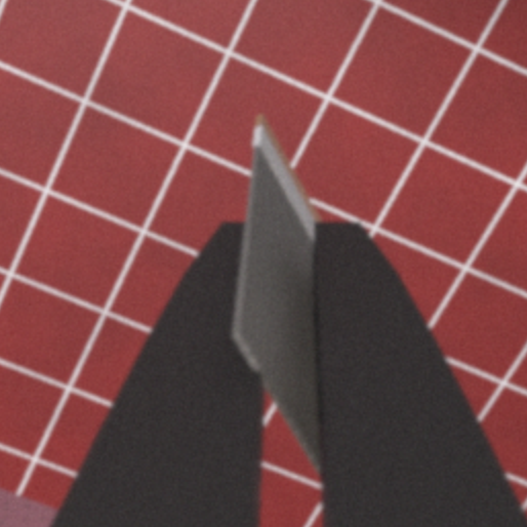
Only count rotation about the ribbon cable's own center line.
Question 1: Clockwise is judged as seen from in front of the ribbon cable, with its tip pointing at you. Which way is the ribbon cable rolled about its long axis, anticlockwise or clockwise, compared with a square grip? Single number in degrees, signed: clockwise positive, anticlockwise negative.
+27
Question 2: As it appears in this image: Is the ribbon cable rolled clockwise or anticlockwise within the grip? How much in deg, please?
Anticlockwise, 27°
